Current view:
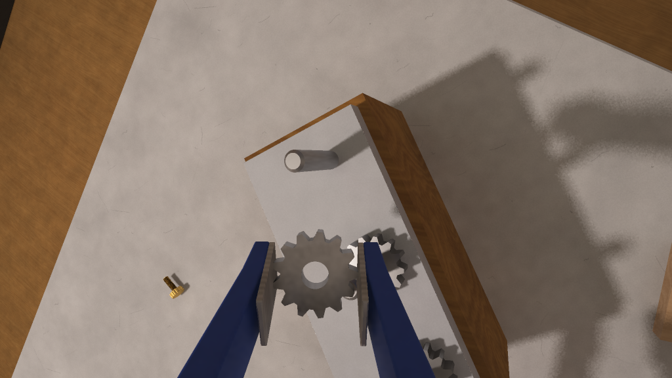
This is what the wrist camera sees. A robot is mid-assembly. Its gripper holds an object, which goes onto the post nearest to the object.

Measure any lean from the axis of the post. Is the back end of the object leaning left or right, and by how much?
Right, 20°
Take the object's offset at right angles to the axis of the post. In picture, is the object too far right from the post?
No
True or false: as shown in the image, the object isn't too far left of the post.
False
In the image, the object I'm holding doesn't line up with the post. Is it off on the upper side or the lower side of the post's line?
upper
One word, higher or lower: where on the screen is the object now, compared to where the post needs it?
higher
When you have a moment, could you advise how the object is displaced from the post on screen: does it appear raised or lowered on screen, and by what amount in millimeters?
Raised, 11.9 mm
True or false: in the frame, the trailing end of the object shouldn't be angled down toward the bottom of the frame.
False
